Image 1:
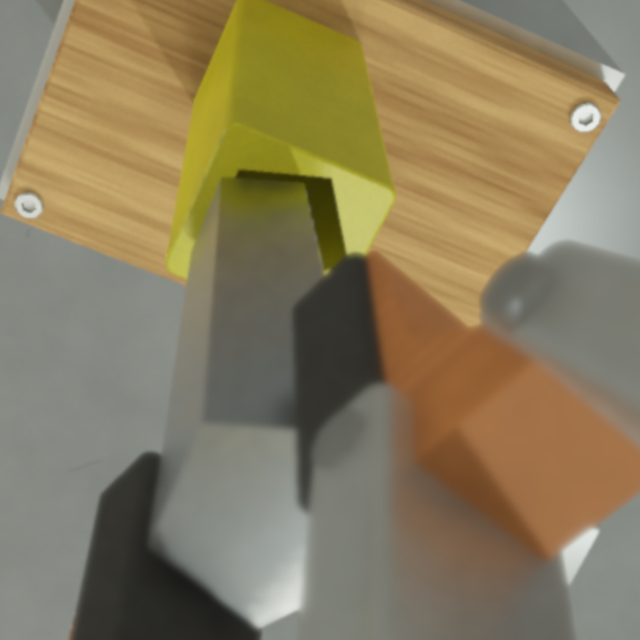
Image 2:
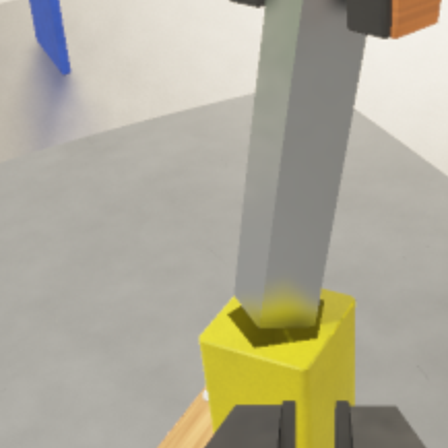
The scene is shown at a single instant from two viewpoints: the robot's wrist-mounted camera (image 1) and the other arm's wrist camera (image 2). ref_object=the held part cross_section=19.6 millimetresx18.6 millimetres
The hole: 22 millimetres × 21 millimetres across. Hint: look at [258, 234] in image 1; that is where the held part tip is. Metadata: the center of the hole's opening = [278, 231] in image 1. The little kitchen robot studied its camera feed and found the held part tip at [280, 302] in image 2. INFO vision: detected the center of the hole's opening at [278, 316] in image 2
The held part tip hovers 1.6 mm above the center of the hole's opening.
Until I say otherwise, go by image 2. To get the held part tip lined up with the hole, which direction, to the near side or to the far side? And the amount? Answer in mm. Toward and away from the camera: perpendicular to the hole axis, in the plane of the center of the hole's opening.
near side, 2.9 mm
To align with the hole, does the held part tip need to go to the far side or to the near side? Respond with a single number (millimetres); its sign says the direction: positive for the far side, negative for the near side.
-2.9
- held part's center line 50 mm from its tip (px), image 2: [310, 96]
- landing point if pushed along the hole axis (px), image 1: [258, 230]
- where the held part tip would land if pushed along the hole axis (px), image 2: [280, 308]
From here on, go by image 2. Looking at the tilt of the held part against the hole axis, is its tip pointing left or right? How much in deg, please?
left, 9°
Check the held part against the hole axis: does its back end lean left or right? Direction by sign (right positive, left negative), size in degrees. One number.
9
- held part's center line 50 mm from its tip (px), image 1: [263, 361]
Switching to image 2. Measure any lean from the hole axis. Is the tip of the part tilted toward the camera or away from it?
away
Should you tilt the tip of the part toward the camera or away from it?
toward
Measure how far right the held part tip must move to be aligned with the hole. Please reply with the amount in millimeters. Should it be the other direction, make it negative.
-0.5
